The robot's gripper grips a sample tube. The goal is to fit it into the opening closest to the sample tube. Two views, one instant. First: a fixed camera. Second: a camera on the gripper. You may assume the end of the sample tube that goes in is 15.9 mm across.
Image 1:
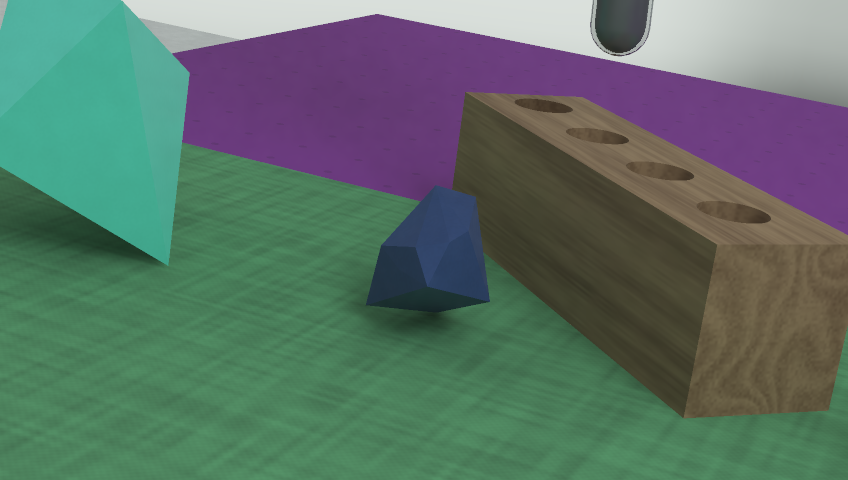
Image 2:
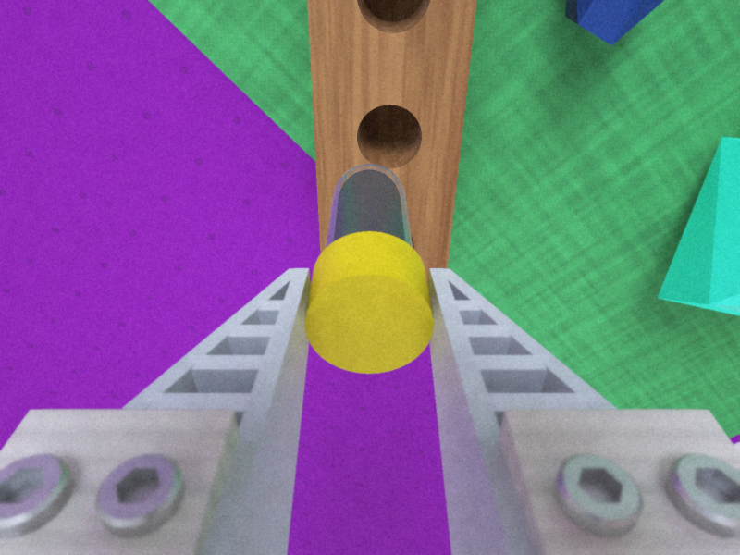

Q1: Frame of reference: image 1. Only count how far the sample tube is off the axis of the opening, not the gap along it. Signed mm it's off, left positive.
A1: -2 mm
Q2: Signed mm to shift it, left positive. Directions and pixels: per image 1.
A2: 2 mm
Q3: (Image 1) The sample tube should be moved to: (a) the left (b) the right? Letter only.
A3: a
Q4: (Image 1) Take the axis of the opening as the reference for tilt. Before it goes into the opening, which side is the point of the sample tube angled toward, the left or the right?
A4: It's angled toward the right.
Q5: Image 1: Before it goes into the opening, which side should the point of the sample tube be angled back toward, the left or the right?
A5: It should be angled back toward the left.
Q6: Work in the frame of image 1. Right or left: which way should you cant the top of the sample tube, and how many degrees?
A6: Right, 3 degrees
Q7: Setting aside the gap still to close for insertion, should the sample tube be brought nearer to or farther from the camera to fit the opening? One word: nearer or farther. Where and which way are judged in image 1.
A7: nearer
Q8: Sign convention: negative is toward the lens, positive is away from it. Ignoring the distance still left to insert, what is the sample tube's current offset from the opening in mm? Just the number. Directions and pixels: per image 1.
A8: 6
